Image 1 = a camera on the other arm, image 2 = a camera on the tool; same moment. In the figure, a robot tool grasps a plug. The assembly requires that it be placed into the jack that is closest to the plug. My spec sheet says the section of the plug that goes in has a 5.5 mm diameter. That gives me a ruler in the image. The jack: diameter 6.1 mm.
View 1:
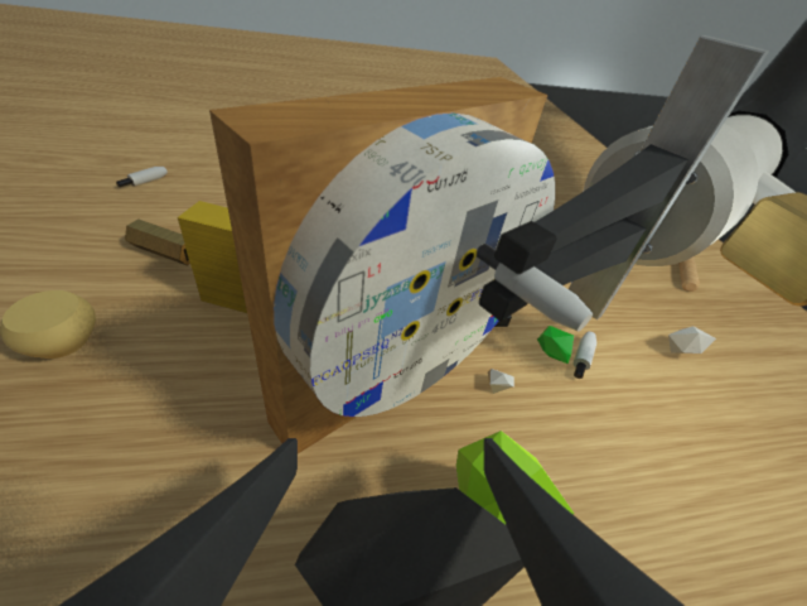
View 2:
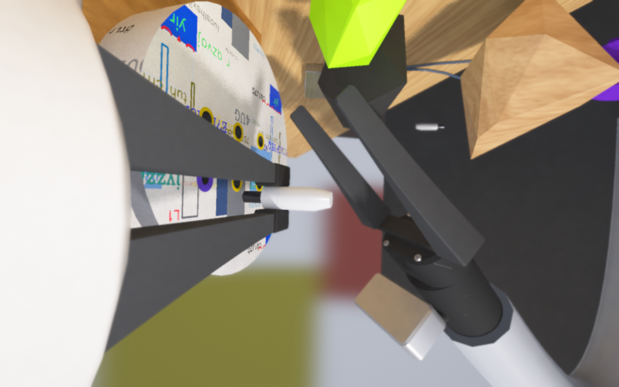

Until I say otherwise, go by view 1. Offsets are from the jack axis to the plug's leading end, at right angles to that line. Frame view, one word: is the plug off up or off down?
up

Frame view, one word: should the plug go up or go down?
down

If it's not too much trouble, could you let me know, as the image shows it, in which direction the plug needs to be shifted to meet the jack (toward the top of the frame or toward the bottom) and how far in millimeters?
Toward the bottom of the frame, 5.2 mm

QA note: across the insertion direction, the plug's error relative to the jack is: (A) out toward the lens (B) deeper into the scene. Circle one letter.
A

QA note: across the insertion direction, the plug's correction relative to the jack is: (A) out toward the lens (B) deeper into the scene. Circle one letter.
B
